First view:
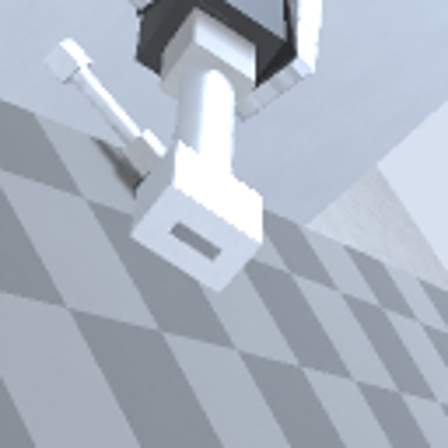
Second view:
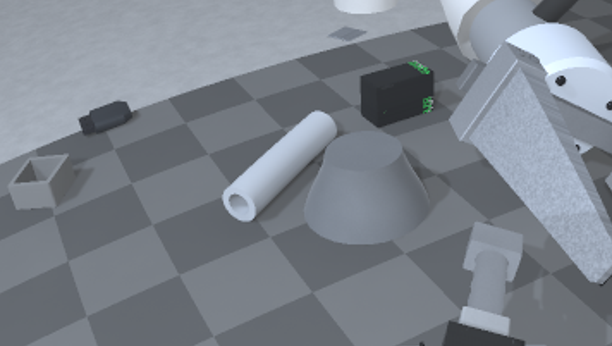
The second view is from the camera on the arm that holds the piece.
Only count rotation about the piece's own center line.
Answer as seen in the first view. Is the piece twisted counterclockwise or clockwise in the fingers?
Counterclockwise

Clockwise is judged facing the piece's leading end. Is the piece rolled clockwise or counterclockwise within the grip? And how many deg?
Counterclockwise, 16°

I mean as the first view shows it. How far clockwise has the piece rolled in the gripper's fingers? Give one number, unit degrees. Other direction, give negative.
-16

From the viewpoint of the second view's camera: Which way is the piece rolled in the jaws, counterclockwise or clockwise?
Clockwise
